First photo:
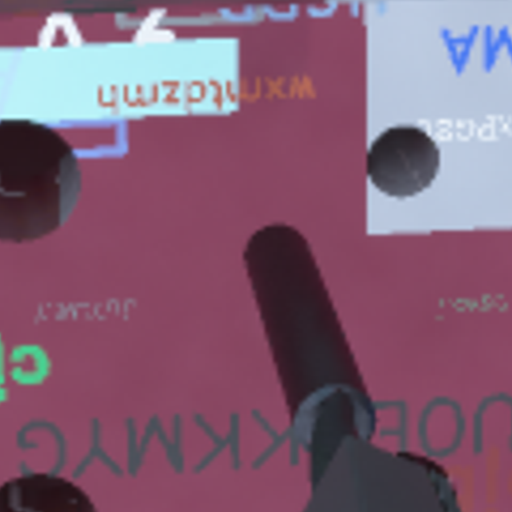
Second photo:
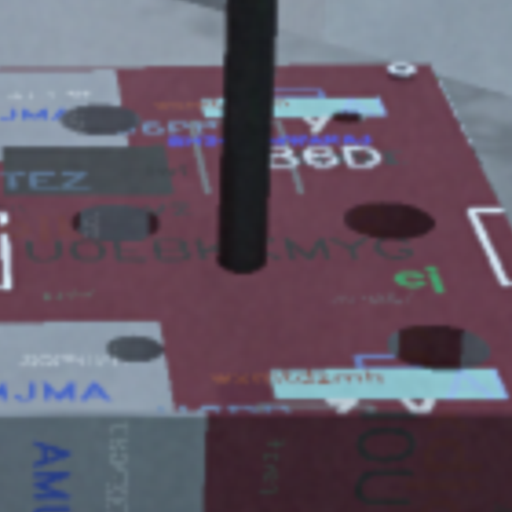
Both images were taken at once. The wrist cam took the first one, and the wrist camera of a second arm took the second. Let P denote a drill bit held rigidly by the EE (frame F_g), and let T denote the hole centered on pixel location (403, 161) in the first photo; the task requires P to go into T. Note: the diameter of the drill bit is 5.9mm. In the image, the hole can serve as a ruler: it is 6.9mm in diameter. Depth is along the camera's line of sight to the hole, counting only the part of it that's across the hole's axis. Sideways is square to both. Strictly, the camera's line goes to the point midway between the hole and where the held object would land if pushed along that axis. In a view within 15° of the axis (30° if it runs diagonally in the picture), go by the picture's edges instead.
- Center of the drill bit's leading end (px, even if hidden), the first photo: (276, 253)
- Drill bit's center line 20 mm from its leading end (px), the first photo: (306, 338)
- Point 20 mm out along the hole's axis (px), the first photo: (446, 231)
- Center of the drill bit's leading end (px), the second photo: (241, 265)
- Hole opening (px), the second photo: (134, 349)
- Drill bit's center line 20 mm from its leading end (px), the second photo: (247, 110)
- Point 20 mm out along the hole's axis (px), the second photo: (137, 195)
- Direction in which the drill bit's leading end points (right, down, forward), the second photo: [0.04, 0.92, 0.40]
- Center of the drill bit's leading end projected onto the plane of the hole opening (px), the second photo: (238, 327)
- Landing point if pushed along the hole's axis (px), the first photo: (265, 223)
